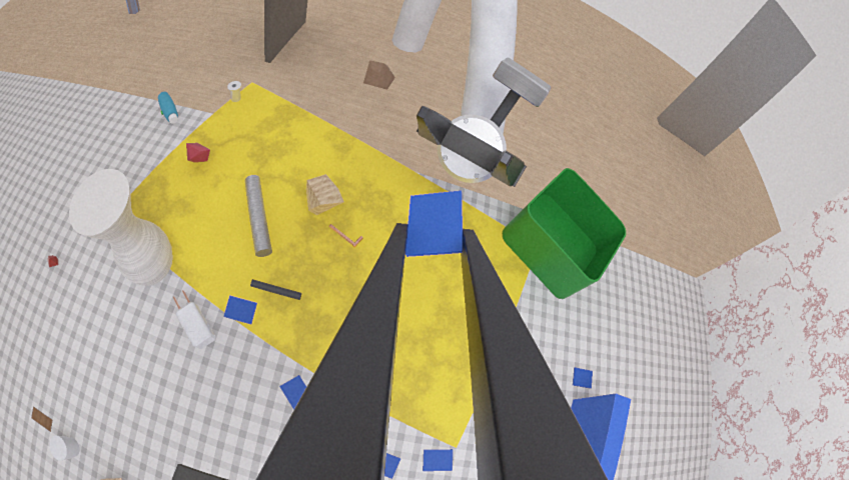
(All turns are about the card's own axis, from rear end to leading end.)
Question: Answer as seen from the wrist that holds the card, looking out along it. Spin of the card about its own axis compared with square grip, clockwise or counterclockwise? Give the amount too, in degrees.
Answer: 17 degrees counterclockwise
